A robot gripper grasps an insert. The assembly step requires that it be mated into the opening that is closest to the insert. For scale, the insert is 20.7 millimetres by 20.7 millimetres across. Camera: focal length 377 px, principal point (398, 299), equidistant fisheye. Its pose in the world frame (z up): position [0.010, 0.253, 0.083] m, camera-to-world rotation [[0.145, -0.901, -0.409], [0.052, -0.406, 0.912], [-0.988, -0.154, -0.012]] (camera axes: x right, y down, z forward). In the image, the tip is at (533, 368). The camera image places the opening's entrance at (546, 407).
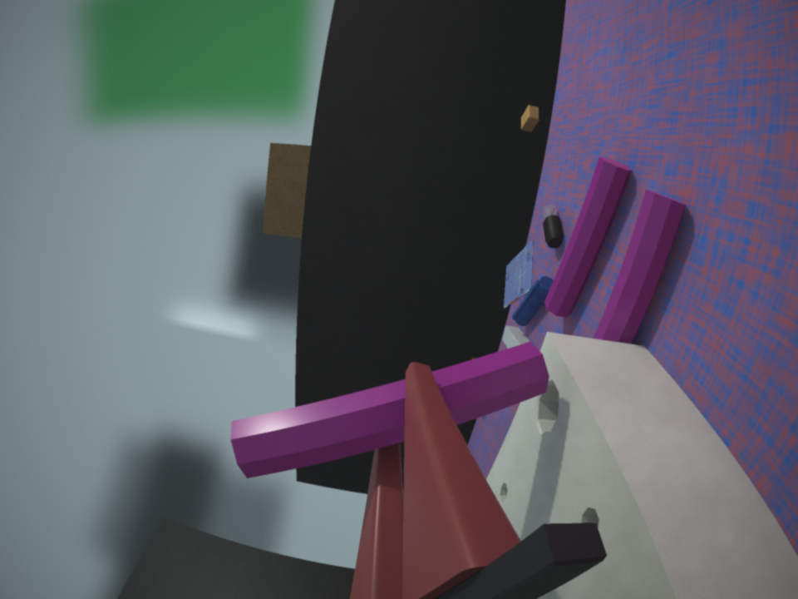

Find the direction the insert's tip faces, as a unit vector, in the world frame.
[0.27, 0.31, -0.91]
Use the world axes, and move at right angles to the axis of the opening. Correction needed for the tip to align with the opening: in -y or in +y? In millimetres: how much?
+y, 2 mm
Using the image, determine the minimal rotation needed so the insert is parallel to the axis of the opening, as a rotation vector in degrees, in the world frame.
[-18, 16, 0]
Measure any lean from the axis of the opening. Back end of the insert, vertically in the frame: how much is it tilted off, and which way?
24°, down
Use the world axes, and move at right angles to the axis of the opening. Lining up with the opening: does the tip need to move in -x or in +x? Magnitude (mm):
-x, 20 mm
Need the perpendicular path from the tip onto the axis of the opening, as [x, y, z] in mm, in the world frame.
[-20.1, 1.6, 0.0]
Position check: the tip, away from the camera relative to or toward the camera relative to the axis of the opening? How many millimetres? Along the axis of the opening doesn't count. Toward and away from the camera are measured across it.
Toward, 13 mm
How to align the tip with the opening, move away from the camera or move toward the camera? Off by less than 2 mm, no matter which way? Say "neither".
Away
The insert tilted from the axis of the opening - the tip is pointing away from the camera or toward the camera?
Away
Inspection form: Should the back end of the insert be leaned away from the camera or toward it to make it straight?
The back end should be leaned 6° away from the camera.
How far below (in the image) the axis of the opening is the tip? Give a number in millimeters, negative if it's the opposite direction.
-16
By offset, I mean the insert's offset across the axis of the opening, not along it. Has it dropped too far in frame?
No
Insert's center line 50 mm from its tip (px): (412, 407)
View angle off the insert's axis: 62 degrees
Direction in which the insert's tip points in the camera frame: [0.96, -0.23, 0.18]
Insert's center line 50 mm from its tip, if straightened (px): (407, 351)
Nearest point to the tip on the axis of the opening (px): (517, 404)
